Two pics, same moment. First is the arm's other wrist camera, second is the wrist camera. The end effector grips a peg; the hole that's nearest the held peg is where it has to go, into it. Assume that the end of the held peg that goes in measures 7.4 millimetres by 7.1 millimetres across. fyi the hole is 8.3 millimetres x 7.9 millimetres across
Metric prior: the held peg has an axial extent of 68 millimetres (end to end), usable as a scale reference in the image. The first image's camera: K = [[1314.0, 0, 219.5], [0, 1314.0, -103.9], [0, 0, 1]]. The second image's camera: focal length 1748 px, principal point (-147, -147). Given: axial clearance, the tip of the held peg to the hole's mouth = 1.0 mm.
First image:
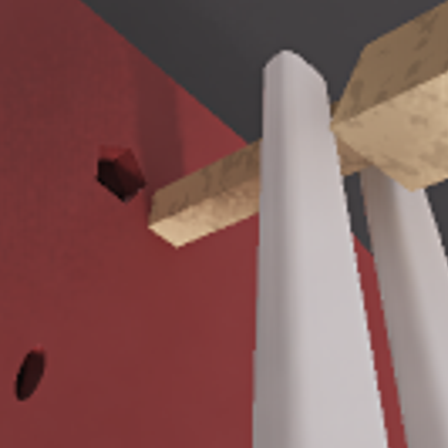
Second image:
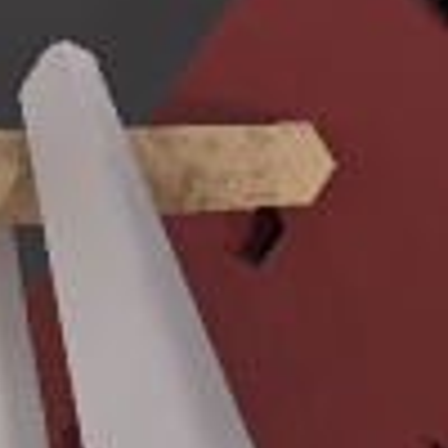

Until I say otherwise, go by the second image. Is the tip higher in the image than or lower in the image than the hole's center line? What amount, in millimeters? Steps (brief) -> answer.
Tip at (302, 162), hole at (252, 225)
Gap along the axis ≈ 1.0 mm
Pushed straight in, it lands at (309, 164)
Its miss has a component of 74.2 px toward the top of the picture
Scale that way ≈ 10.43 px/mm
Offset = 74.2 / 10.43 = 7.1 mm
Answer: higher, 7.1 mm
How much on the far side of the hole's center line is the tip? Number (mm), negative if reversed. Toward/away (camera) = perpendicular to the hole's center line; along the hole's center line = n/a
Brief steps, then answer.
The second image: tip at (302, 162), hole at (252, 225)
The first image: tip at (171, 217), hole at (120, 172)
Let g be the gap along the axis, d the offset away from the second image's camera, and s the offset downward in the second image
s ≈ -7.1 mm
In the second image it looks -3.2 mm out along the axis: 0.7 g + 0.72 d + 0.02 s = -3.2
In the first image it looks 8.4 mm across the axis (down is positive): -0.81 d - 0.59 s = 8.4
Solving: g = 1.0 mm, d = -5.2 mm
Answer: -5.2
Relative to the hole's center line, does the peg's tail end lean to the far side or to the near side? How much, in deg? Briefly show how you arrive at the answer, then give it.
Tip at (302, 162)
30 mm back along its center line: (97, 172)
If it were straight, that would be at (65, 90)
The difference has a component of 42.3 px to the near side
At about 7.61 px/mm, that's 42.3 / 7.61 = 5.6 mm
Its tail end leans asin(5.6 / 30) = 11° that way, so its tip points to the far side
Answer: near side, 11°
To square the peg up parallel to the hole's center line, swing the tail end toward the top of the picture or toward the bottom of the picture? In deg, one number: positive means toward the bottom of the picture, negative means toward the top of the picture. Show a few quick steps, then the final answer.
Tip at (302, 162)
30 mm back along its center line: (97, 172)
If it were straight, that would be at (65, 90)
The difference has a component of 69.6 px toward the bottom of the picture
At about 11.81 px/mm, that's 69.6 / 11.81 = 5.9 mm
Its tail end leans asin(5.9 / 30) = 11° that way, so its tip points toward the top of the picture
Answer: -11
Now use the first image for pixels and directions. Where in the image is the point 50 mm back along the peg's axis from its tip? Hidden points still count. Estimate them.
(400, 111)
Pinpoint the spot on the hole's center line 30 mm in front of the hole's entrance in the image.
(274, 73)
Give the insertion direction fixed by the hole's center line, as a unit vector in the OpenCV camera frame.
[-0.64, 0.51, 0.58]
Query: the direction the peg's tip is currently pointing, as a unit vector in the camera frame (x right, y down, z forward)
[-0.49, 0.40, 0.78]
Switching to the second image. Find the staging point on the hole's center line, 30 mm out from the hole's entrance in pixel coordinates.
(16, 161)
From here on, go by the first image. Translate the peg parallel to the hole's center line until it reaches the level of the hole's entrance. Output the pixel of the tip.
(166, 220)
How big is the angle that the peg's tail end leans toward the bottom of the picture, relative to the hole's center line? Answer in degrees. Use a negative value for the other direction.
2
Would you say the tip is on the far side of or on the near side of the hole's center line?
far side
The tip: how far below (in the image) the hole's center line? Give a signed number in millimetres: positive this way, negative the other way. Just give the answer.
8.3
